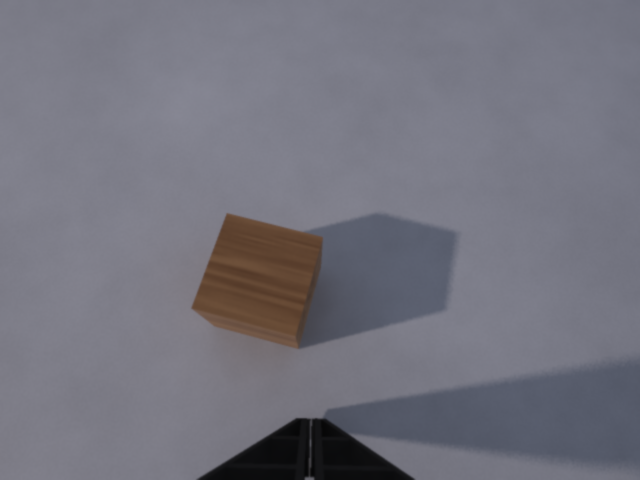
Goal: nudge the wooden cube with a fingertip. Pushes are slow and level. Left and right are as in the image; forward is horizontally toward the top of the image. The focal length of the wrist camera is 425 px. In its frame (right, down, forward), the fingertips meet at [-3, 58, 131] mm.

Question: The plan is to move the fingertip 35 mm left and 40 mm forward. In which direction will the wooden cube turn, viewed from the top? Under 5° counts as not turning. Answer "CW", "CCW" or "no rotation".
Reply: CW
